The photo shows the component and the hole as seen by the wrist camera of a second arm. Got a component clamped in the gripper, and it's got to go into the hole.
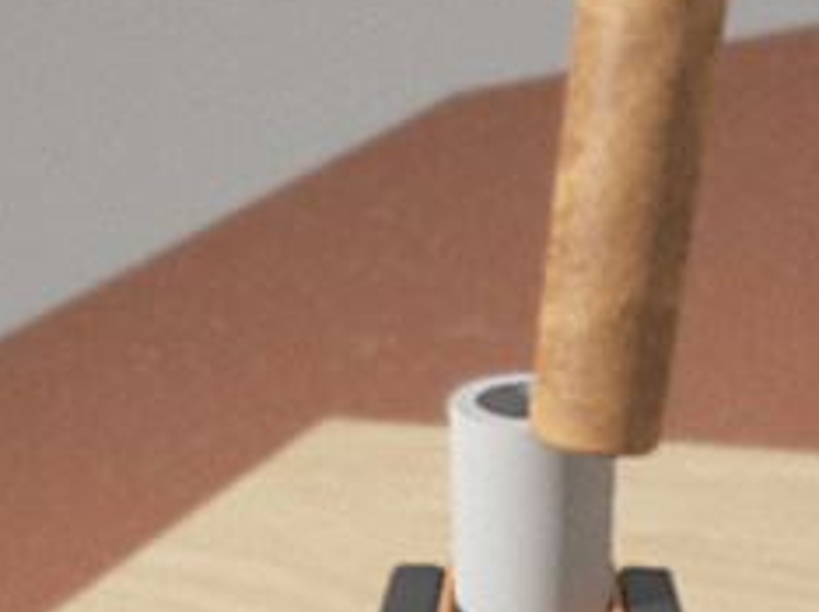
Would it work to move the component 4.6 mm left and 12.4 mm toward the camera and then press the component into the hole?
Not yet. That move goes the wrong way. Tilt the component's tail end 6 degrees left and 9 degrees toward the camera, pivoting on its tip. Shift the component 4.6 mm left and 12.4 mm away from the camera. Then push it straight in.
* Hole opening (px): [535, 400]
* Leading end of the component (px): [593, 444]
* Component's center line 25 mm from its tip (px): [643, 70]
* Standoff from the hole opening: 1.0 mm
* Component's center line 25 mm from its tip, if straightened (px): [608, 67]
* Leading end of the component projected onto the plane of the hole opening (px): [592, 456]
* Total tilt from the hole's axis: 11 degrees
